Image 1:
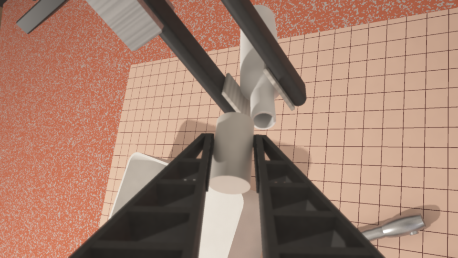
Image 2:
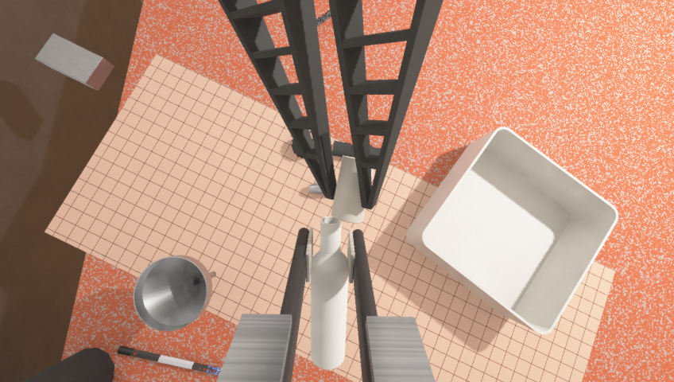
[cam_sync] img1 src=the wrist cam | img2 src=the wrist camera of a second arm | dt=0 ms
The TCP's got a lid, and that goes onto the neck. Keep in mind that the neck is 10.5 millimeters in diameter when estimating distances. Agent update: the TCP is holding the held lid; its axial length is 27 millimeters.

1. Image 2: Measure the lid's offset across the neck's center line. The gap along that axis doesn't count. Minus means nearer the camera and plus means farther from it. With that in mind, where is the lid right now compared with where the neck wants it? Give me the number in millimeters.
-9.6 mm
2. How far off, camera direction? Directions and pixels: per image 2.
9.6 mm too close to the camera.
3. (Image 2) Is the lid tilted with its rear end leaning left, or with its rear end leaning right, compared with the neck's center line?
Right
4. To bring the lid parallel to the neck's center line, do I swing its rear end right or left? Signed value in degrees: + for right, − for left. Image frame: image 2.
-10
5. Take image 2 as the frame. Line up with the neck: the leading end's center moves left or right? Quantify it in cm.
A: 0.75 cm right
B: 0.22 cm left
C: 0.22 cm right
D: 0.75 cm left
D
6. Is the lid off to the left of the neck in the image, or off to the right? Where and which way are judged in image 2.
It's off to the right.
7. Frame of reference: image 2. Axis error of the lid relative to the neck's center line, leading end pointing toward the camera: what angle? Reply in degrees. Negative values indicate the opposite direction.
+8
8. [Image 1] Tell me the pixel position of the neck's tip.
[263, 120]
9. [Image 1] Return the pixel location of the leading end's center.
[235, 122]
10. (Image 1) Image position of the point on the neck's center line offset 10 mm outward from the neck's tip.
[264, 138]
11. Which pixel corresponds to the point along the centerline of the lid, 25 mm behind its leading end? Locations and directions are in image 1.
[229, 179]
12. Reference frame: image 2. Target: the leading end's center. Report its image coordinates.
[346, 217]
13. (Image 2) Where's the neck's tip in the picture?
[330, 220]
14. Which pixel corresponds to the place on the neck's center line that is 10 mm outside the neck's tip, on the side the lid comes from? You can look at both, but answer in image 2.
[331, 201]
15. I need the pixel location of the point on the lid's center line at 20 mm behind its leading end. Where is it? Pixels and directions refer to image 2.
[355, 175]
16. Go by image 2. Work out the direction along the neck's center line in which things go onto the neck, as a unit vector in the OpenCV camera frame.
[-0.03, 0.96, 0.29]
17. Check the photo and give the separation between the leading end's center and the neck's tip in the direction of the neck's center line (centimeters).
0.54 cm
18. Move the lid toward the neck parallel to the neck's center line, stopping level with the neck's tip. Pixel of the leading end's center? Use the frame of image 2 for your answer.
[346, 228]
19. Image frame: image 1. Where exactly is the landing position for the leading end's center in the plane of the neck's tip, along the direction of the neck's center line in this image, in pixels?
[235, 113]
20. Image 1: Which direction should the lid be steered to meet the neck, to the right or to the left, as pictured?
It should be steered to the right.
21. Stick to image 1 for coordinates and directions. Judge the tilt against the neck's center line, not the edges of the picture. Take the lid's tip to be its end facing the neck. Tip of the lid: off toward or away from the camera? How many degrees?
Toward, 11°
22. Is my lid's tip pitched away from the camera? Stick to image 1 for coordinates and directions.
No.
